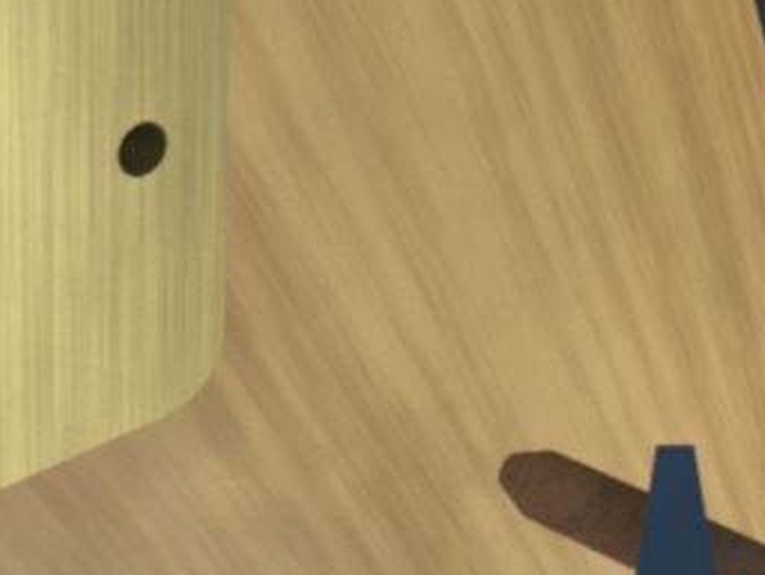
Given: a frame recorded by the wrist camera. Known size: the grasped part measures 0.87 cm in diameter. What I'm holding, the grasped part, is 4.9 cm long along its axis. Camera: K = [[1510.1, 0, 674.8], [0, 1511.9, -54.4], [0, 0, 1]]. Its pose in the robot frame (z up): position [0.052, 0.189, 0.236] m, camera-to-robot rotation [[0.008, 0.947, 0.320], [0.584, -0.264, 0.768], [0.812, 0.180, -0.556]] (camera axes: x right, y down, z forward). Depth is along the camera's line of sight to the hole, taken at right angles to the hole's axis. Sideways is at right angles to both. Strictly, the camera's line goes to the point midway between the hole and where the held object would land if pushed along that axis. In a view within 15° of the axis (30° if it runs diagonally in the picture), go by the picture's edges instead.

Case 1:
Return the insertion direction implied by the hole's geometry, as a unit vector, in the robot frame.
[0.00, 0.00, -1.00]
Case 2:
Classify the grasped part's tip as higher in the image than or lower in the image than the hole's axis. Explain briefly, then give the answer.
Tip at [510, 470], hole at [142, 149]
Gap along the axis ≈ 82.5 mm
Pushed straight in, it lands at [119, 275]
Its miss has a component of 124.9 px toward the bottom of the picture
Scale that way ≈ 6.65 px/mm
Offset = 124.9 / 6.65 = 18.8 mm
So: Lower
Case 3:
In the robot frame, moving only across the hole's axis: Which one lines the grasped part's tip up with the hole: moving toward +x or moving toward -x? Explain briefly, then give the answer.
Move toward the bottom of the picture ≈ -18.8 mm, along [0.73, -0.69, 0.00]
Move away from the viewer ≈ -8.1 mm, along [0.69, 0.73, 0.00]
x: -18.8 × 0.73 + -8.1 × 0.69 = -19.3 mm
So: -x
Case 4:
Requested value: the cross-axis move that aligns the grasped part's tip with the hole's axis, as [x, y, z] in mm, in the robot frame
[-19.2, 7.1, 0.0]
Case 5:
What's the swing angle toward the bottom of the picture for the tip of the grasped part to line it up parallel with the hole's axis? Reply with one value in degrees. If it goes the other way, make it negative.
-1
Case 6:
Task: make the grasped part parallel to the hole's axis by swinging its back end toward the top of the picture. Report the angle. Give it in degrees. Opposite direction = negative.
-1
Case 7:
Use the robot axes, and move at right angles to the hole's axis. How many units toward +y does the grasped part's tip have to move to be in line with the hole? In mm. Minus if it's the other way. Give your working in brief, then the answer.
Move toward the bottom of the picture ≈ -18.8 mm, along [0.73, -0.69, 0.00]
Move away from the viewer ≈ -8.1 mm, along [0.69, 0.73, 0.00]
y: -18.8 × -0.69 + -8.1 × 0.73 = 7.1 mm
So: 7.1
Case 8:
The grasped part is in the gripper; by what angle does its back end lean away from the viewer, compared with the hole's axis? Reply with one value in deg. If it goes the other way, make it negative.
-2
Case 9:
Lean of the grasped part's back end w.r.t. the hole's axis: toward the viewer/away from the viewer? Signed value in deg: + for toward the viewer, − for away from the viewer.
2
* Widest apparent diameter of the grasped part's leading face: 38 px
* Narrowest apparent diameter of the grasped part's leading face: 21 px
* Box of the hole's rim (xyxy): [118, 121, 166, 177]
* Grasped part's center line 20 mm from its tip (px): [633, 527]
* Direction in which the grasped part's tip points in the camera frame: [-0.80, -0.14, 0.58]
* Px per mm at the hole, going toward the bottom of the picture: 6.6
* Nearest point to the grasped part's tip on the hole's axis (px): [541, 314]
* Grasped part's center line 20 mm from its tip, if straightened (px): [635, 532]
